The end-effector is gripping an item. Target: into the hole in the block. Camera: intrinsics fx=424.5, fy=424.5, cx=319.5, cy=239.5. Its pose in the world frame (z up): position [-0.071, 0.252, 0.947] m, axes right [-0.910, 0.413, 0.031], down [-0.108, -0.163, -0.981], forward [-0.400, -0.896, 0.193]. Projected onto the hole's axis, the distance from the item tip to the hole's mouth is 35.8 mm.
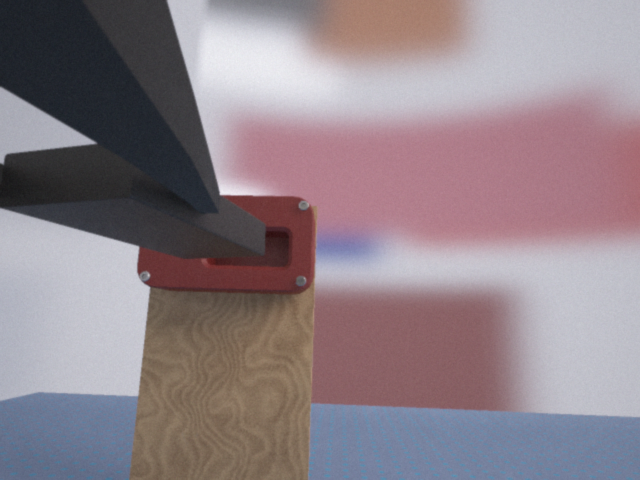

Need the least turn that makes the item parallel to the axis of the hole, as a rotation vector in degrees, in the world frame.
[0, 0, 12]
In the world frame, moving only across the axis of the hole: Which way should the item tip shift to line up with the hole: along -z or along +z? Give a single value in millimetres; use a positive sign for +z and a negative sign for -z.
3.9
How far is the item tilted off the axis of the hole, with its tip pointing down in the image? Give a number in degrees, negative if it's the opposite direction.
0.1
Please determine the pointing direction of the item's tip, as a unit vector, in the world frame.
[-0.61, -0.79, 0.00]
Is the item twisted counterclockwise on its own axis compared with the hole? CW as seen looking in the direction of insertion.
Yes
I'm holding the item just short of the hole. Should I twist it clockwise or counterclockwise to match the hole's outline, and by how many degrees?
Clockwise, 1.8 degrees.
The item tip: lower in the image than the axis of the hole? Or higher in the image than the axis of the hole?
Lower
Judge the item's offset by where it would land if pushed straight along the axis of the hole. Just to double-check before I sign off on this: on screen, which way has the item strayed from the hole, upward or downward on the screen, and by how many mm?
Downward, 3.8 mm
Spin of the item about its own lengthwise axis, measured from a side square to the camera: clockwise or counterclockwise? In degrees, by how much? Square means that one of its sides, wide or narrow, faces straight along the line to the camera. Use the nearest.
Counterclockwise, 23.3°
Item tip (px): (223, 241)
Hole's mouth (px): (247, 247)
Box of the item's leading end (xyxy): [182, 222, 265, 259]
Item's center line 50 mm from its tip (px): (151, 211)
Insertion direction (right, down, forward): [0.03, 0.19, 0.98]
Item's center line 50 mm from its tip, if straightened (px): (183, 210)
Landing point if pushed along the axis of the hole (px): (241, 254)
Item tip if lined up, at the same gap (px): (230, 232)
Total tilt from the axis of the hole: 11.9°
